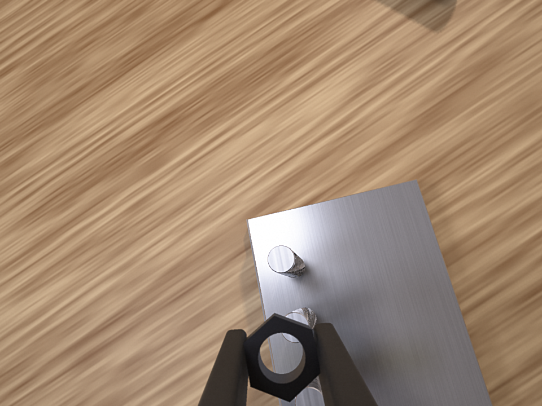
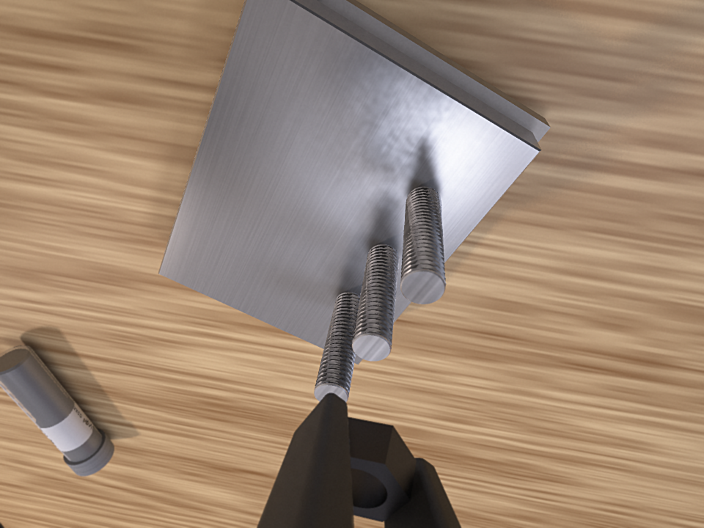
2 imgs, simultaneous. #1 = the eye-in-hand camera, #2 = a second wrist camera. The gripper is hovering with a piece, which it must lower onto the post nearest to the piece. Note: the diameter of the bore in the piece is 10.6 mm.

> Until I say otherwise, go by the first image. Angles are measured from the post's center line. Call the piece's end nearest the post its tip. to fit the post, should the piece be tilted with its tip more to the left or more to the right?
right
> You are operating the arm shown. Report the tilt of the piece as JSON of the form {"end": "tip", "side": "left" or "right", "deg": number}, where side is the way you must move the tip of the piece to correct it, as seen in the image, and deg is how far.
{"end": "tip", "side": "right", "deg": 9}
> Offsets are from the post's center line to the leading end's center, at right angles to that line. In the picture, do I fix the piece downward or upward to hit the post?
Fix it upward in the picture.
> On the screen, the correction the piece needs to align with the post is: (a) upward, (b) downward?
(a) upward
